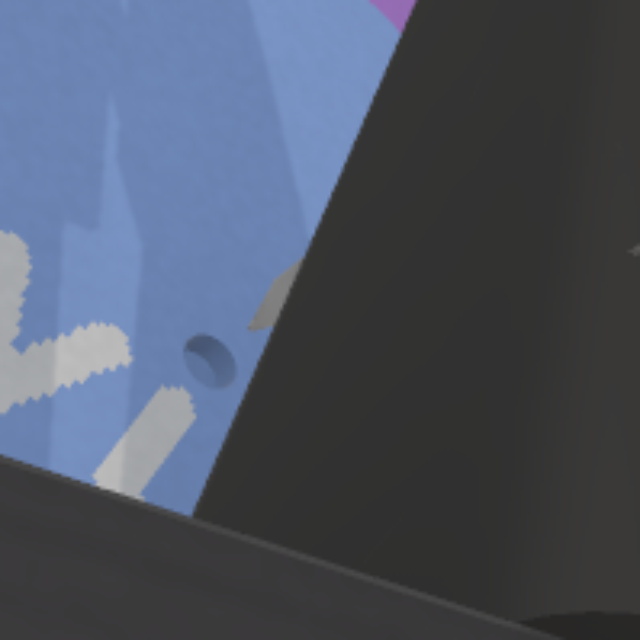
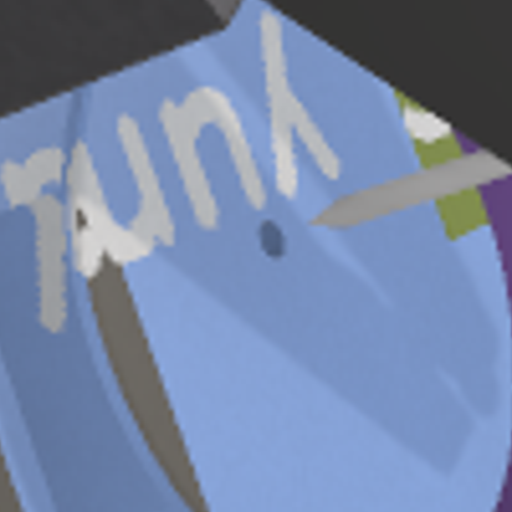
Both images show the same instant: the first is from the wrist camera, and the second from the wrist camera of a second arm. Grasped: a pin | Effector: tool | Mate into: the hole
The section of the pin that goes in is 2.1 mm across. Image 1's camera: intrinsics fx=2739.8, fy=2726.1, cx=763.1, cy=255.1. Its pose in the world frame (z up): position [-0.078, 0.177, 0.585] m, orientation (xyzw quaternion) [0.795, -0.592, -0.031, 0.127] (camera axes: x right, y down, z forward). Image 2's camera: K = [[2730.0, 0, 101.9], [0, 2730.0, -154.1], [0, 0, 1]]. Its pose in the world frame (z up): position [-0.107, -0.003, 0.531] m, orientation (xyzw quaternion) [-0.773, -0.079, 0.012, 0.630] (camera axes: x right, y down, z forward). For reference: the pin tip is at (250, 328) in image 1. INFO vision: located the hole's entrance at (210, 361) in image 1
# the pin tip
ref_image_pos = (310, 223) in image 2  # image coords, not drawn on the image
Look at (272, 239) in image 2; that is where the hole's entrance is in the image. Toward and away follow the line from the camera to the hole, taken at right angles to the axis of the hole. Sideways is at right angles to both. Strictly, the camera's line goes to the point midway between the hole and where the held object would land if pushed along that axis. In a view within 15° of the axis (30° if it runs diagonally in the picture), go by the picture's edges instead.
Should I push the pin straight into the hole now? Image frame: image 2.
Yes. It's lined up and straight, so guide it straight in.
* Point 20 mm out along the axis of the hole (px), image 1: (483, 145)
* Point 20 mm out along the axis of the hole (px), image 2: (504, 162)
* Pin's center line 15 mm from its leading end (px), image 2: (484, 166)
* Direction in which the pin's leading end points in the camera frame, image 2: [-0.72, 0.34, 0.60]
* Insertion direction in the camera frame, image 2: [-0.72, 0.34, 0.60]
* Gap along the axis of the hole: 3.5 mm
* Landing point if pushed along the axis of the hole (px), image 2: (271, 236)
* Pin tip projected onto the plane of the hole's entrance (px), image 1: (206, 363)
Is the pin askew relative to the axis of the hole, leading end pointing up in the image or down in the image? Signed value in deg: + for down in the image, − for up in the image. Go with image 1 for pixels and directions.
0
